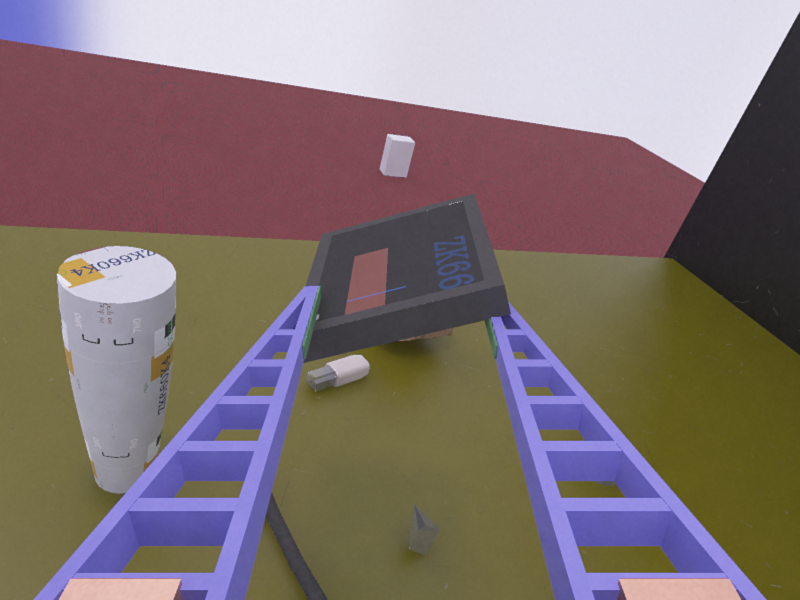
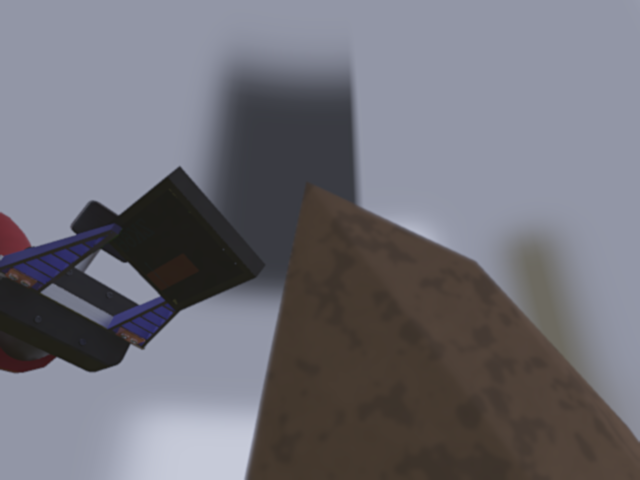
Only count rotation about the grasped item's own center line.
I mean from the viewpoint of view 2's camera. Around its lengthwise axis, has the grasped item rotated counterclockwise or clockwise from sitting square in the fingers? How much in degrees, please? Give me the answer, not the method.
15.9° clockwise
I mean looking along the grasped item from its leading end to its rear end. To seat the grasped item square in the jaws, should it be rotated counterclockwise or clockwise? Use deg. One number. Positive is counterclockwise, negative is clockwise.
15.9
